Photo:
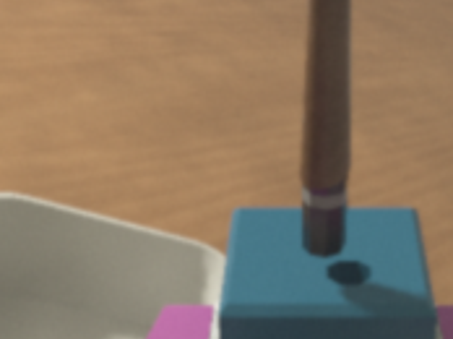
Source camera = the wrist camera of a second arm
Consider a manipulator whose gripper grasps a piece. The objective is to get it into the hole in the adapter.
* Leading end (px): [323, 246]
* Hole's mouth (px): [348, 272]
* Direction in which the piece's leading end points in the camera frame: [-0.02, 0.83, 0.56]
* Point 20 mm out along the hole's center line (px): [352, 107]
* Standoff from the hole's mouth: 4.6 mm
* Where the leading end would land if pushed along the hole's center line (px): [323, 281]
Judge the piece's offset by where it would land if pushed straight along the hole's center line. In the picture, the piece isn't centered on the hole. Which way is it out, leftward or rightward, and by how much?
Leftward, 2.8 mm
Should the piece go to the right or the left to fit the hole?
It should go to the right.
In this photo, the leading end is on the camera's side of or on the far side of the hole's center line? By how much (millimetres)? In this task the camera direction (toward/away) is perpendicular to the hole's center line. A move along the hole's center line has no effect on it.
2.0 mm to the camera's side
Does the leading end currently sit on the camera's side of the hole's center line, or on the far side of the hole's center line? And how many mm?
2.0 mm to the camera's side
